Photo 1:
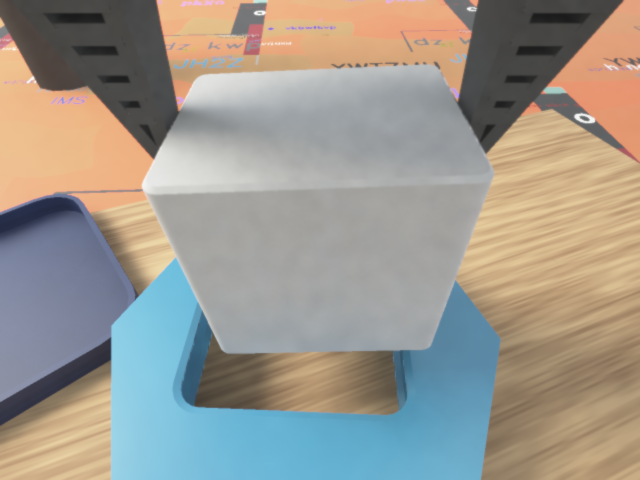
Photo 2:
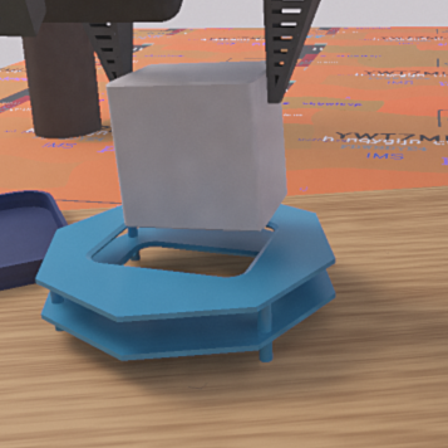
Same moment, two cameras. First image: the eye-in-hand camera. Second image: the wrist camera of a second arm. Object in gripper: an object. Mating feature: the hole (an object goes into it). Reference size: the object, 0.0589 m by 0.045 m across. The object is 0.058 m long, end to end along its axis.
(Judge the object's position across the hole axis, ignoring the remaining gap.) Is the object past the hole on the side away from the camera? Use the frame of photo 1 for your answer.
Yes
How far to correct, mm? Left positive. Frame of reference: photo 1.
9 mm
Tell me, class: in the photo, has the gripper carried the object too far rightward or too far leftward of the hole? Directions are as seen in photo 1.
It has carried it too far rightward.
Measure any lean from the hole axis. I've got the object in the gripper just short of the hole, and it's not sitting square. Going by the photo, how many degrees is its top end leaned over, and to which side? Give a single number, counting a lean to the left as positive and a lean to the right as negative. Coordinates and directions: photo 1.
2°
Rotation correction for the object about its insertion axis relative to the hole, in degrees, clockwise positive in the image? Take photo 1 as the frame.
+2
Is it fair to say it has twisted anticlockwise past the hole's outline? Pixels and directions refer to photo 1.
Yes
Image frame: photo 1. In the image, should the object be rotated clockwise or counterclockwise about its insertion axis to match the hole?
clockwise
